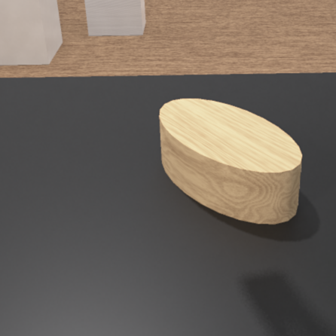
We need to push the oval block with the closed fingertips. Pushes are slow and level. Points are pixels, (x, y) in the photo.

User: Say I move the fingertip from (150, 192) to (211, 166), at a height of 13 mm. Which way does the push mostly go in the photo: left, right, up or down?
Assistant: right

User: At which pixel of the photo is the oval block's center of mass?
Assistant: (225, 155)

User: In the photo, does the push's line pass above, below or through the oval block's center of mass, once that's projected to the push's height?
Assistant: Through it

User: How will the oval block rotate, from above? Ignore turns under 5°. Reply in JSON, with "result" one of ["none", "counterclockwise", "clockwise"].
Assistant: {"result": "none"}
